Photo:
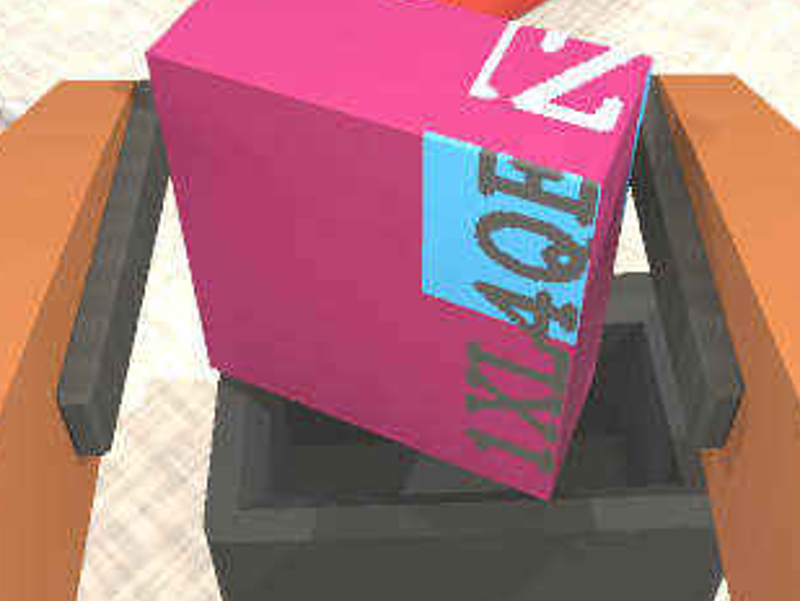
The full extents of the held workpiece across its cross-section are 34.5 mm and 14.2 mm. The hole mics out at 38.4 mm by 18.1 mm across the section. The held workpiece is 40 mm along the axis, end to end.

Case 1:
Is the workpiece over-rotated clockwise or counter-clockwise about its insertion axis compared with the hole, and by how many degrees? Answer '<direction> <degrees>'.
clockwise 26

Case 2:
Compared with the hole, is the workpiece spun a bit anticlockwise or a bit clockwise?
clockwise

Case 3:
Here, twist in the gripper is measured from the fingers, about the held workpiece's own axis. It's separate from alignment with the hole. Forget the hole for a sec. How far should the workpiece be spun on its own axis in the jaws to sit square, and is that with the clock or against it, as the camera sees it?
24 degrees against the clock

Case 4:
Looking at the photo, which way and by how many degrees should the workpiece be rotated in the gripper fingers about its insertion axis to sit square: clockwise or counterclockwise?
counterclockwise, 24°

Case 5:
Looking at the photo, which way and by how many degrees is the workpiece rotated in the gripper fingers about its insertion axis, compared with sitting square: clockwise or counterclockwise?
clockwise, 24°

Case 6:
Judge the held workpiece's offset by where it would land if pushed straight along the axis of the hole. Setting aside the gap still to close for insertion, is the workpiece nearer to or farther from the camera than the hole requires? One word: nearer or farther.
farther

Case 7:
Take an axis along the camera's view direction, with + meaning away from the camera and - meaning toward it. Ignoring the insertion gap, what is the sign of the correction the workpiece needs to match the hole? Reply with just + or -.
-

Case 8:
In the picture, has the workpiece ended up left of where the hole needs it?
Yes

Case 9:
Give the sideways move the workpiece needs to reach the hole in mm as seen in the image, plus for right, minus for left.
+6 mm
